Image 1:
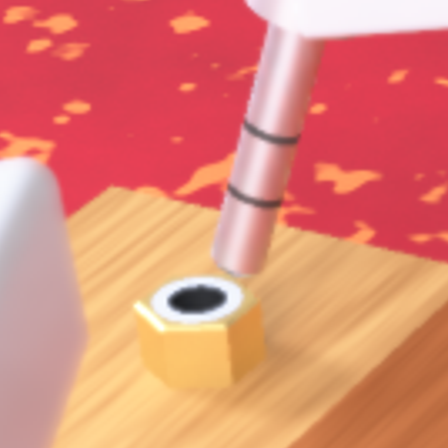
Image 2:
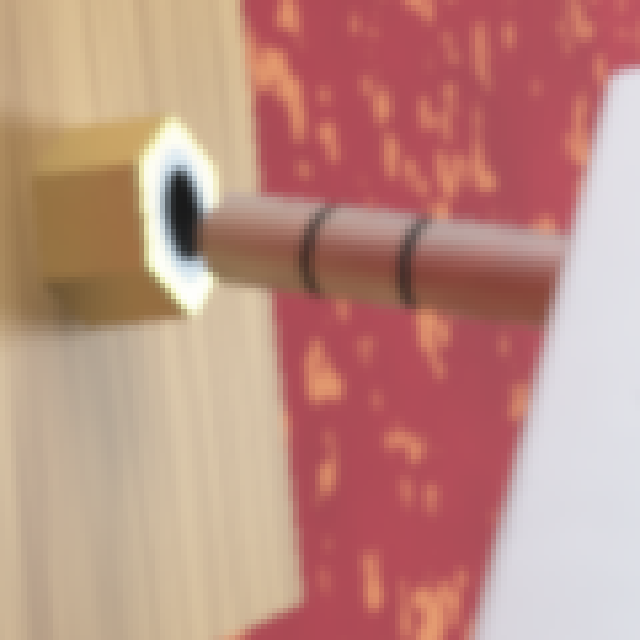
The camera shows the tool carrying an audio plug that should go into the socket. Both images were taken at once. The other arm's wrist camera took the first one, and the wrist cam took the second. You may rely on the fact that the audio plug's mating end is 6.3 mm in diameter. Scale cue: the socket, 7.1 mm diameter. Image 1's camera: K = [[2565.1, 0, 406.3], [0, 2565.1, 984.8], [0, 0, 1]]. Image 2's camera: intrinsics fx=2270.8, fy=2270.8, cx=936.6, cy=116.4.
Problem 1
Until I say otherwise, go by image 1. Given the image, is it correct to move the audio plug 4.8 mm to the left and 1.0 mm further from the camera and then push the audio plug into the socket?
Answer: No. Tilt the audio plug's back end 19 degrees to the left and 2 degrees nearer to the camera, pivoting on its tip. Then make that move, and push it straight in.
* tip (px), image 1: (235, 268)
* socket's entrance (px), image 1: (197, 299)
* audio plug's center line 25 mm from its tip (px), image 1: (291, 58)
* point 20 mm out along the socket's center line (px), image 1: (178, 135)
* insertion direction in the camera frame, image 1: [0.05, 0.73, 0.68]
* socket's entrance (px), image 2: (183, 215)
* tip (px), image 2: (216, 236)
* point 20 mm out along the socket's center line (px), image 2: (456, 181)
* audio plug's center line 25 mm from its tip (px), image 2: (534, 278)
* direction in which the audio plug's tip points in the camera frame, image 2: [-0.94, -0.09, 0.32]
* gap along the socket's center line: 4.0 mm
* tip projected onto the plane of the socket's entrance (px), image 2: (160, 243)
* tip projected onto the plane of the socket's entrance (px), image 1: (238, 300)
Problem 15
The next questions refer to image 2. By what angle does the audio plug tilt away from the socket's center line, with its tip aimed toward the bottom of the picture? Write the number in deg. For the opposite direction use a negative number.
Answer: -12
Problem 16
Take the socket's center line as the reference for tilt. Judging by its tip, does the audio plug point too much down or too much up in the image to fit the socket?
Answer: up
